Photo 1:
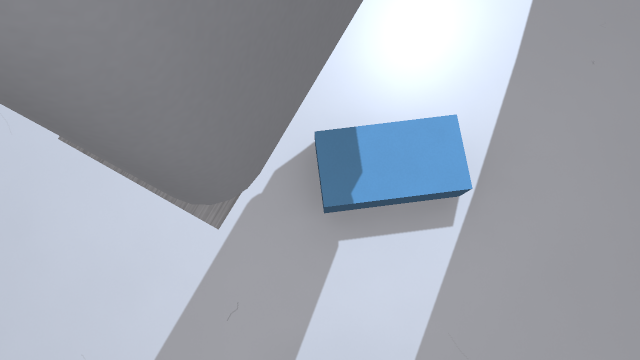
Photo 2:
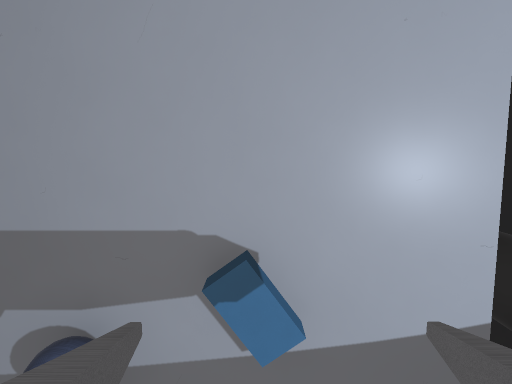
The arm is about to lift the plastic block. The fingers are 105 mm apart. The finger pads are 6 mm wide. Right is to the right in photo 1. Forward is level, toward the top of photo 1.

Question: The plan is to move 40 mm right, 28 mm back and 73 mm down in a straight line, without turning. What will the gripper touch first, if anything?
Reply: Nothing
